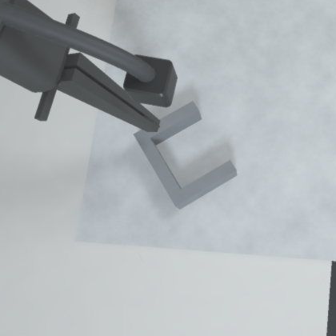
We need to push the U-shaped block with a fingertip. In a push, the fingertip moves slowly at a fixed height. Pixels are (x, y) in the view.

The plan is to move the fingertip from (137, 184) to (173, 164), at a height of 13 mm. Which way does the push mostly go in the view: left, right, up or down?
right

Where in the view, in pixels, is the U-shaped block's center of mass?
(179, 159)

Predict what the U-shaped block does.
It slides along with almost no turn.
